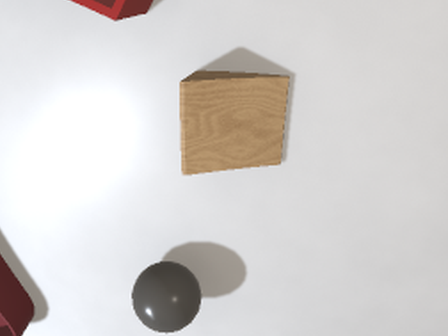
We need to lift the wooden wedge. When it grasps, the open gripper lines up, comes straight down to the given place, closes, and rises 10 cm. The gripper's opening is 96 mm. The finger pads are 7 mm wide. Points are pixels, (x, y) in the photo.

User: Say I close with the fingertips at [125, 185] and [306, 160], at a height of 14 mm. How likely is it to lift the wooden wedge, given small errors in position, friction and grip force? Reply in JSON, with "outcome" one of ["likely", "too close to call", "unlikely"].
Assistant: {"outcome": "unlikely"}
